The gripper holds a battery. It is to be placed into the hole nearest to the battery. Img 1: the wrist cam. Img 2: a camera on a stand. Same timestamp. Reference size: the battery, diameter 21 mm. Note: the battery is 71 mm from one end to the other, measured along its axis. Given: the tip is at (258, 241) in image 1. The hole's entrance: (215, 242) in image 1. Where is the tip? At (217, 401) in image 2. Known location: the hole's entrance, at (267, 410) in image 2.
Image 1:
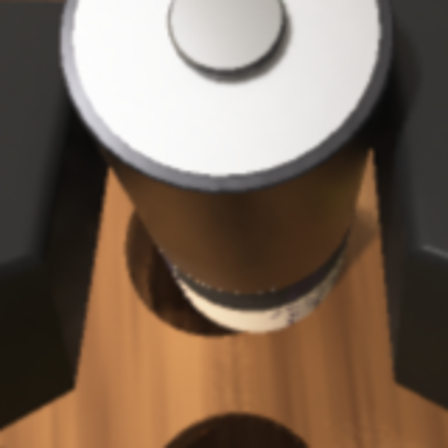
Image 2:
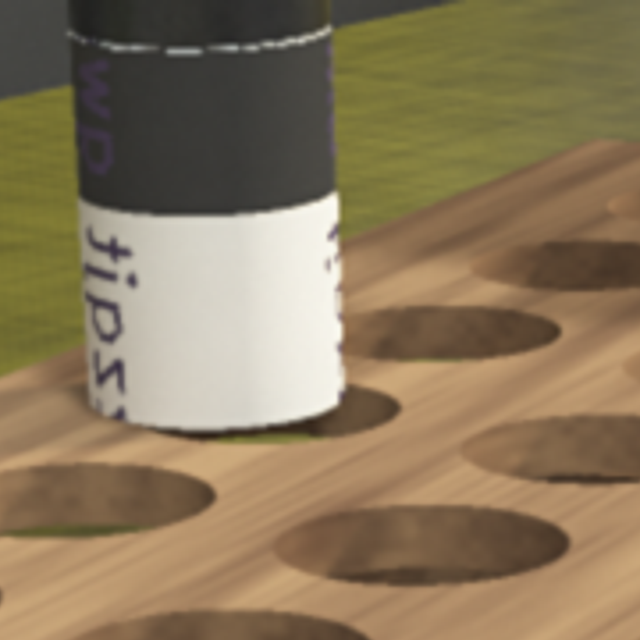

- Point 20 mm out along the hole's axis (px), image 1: (204, 205)
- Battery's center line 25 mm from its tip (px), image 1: (251, 193)
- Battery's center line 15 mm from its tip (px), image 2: (208, 219)
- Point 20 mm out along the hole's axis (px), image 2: (257, 165)
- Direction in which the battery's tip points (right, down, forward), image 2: [0.01, 0.90, 0.43]
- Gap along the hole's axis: 0 mm
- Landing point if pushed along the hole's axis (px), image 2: (217, 403)
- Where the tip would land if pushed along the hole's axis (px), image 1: (258, 242)
